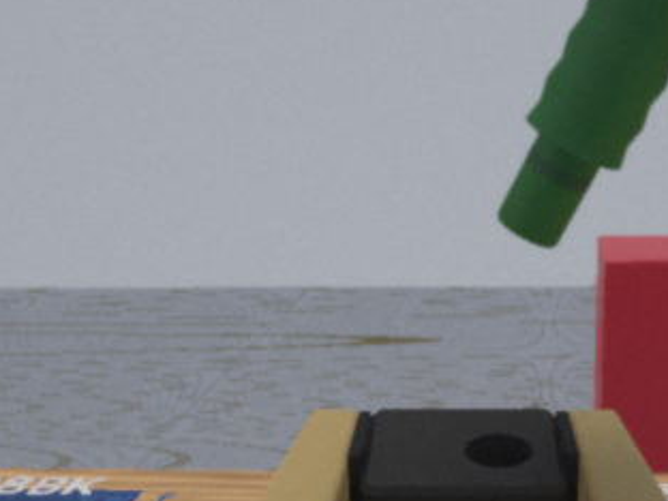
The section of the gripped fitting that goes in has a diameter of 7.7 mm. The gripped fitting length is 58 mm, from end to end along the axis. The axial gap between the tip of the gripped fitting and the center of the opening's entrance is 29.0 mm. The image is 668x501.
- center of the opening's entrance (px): [498, 450]
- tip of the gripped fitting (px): [526, 230]
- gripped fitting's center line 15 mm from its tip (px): [591, 109]
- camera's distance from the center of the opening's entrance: 13.1 cm
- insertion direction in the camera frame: [0.00, 0.88, 0.47]
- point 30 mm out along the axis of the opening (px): [502, 220]
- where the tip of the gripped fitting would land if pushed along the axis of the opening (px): [520, 452]
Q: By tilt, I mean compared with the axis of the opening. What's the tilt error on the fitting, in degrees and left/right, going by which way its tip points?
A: 26° left
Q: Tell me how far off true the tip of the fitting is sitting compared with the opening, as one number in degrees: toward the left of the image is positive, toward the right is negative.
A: 26°
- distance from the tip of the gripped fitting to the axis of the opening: 2.8 mm
